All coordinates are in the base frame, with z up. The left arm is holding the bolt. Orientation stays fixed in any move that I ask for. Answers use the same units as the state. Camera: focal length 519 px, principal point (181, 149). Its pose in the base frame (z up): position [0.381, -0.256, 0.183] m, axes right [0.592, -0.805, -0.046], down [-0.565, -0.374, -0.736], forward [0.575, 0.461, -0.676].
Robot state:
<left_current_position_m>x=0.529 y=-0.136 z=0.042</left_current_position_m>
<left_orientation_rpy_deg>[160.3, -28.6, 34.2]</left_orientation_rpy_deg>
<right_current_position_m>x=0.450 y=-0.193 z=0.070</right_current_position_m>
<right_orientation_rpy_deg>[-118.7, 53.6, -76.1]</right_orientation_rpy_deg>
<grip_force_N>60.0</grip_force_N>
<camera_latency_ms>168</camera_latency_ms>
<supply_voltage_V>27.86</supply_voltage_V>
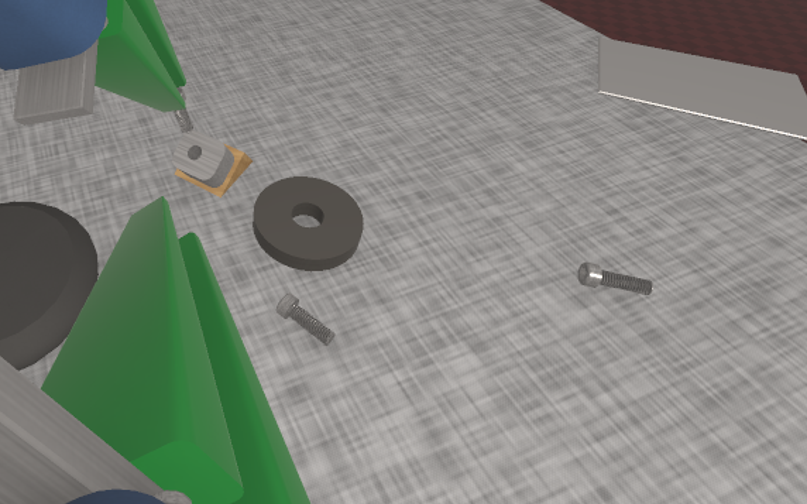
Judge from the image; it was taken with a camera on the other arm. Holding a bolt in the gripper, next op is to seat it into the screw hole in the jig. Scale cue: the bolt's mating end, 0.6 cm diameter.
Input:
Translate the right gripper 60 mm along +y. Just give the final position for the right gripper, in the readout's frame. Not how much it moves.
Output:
x=0.450 y=-0.133 z=0.070

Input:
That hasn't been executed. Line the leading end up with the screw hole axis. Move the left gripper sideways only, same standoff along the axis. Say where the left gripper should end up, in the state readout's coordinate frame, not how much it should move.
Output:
x=0.522 y=-0.144 z=0.038
